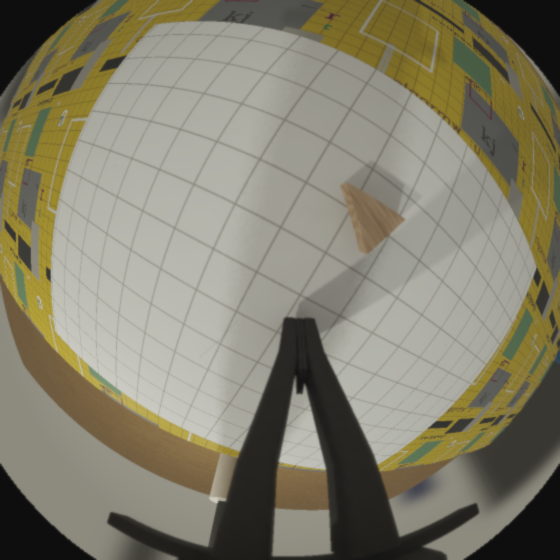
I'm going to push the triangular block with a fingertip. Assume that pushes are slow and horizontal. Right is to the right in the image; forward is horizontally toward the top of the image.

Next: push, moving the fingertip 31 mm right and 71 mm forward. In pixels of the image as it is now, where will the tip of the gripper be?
(355, 215)

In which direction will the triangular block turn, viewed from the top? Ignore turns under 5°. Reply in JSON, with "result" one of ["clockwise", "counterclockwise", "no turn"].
{"result": "clockwise"}

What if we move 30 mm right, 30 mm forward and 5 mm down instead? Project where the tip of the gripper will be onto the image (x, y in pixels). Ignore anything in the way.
(348, 283)
